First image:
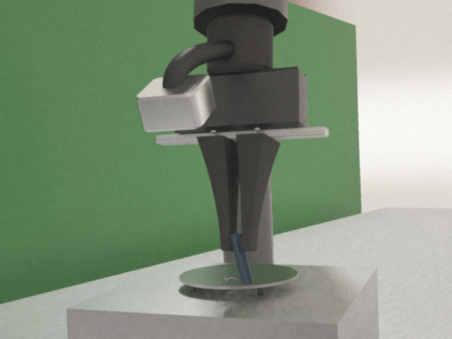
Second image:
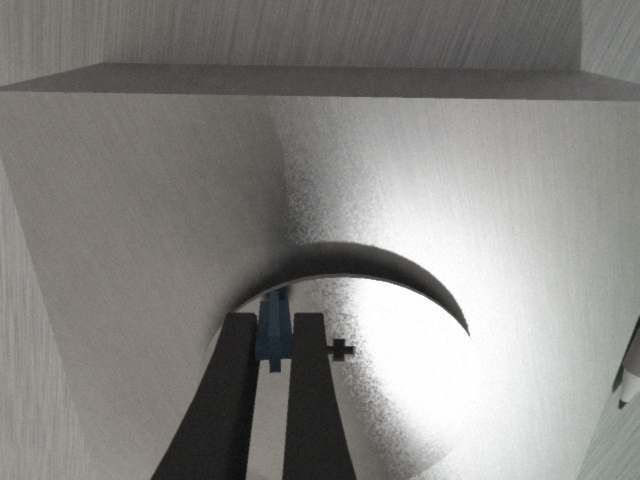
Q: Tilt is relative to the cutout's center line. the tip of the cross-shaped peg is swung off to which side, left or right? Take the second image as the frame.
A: left
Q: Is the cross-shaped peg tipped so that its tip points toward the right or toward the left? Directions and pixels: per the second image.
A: Its tip points toward the left.
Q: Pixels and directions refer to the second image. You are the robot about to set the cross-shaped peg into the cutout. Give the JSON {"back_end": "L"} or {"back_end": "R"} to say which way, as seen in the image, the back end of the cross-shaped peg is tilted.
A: {"back_end": "R"}
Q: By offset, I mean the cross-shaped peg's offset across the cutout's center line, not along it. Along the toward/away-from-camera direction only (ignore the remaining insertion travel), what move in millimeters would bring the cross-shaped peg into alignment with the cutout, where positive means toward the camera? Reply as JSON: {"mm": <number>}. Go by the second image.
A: {"mm": -17.9}
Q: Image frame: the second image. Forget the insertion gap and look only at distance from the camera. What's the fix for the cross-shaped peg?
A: Move it away from the camera.
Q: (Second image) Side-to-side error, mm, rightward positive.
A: -20.9 mm
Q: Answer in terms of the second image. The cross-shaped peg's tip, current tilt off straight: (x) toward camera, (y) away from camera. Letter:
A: y
